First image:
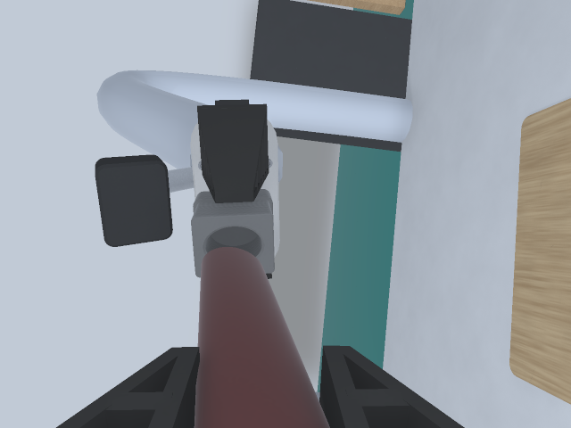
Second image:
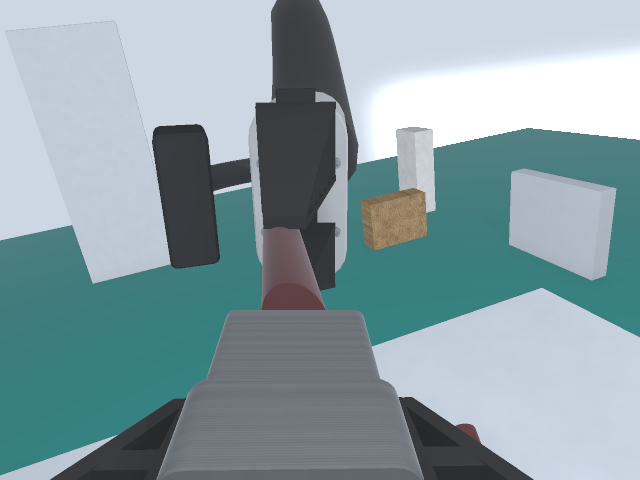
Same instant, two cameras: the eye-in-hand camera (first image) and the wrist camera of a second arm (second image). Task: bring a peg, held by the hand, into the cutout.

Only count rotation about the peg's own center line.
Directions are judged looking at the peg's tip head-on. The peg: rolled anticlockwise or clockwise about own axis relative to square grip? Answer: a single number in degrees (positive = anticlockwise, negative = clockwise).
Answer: 22
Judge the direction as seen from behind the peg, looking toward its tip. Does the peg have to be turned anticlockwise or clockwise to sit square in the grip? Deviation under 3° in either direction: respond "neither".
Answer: anticlockwise
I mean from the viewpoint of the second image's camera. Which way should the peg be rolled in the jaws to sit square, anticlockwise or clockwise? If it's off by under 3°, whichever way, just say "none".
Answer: clockwise
